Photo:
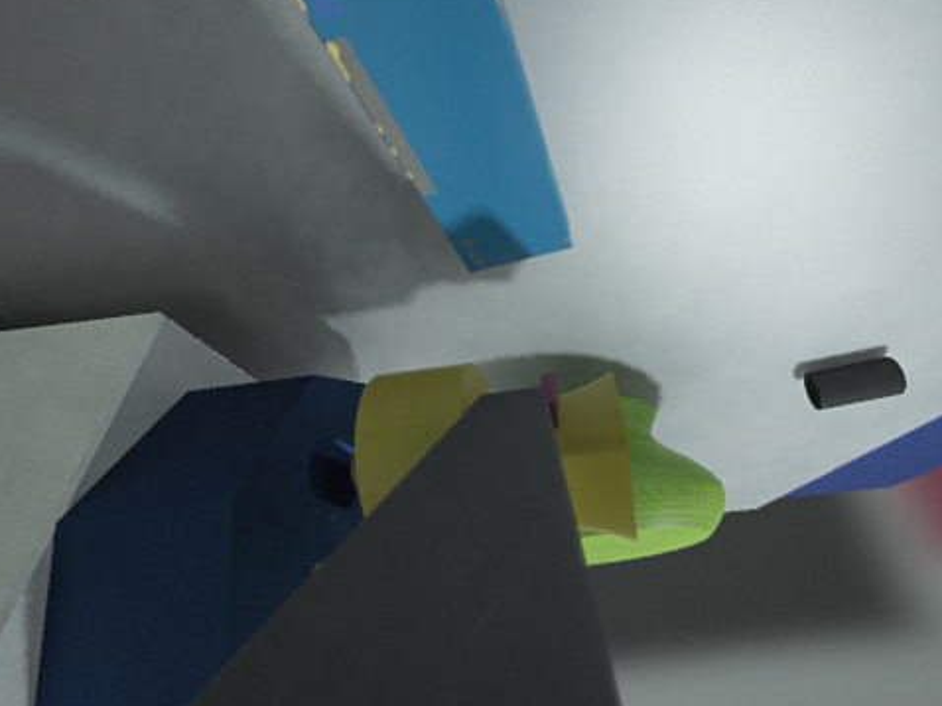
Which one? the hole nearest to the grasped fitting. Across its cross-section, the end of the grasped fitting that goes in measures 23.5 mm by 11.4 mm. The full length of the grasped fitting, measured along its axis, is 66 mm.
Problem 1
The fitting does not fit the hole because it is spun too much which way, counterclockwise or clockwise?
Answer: clockwise

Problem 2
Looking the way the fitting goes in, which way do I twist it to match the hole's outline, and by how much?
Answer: Counterclockwise, 35°

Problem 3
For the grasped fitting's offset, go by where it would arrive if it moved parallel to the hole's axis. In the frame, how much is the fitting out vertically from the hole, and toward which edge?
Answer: 3.9 mm, toward the bottom edge

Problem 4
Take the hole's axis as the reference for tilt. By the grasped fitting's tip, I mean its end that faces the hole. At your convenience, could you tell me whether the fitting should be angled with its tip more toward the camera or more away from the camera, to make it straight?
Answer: Toward

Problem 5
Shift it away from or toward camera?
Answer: Away

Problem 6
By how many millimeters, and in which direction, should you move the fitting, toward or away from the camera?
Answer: 4.7 mm away from the camera
